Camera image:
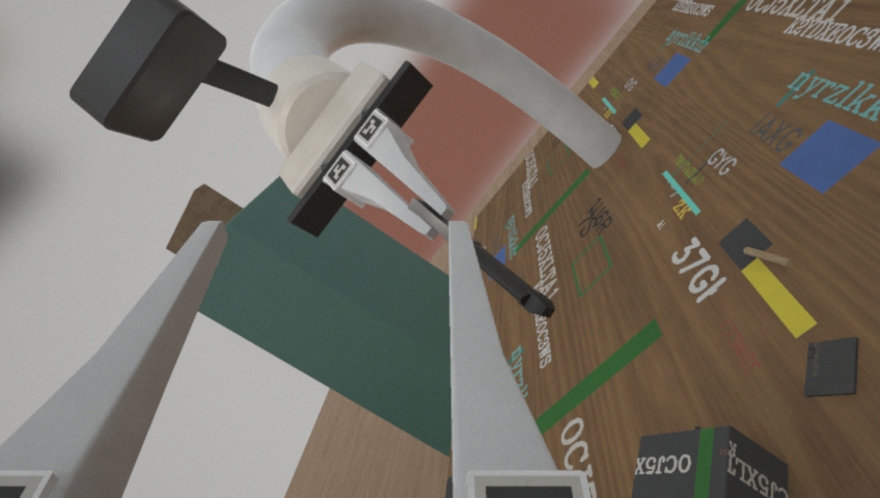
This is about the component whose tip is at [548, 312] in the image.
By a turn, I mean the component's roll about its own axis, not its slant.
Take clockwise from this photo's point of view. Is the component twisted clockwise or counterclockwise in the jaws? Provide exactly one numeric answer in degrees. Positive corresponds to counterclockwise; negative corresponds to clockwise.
+11.6

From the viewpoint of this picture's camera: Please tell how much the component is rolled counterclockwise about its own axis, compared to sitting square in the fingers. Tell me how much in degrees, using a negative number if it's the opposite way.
+11.6

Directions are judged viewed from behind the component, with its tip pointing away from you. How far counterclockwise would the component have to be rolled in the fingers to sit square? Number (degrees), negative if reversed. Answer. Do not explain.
+11.6

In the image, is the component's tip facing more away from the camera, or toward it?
Toward

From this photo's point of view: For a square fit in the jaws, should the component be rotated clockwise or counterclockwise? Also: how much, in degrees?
11.6° clockwise
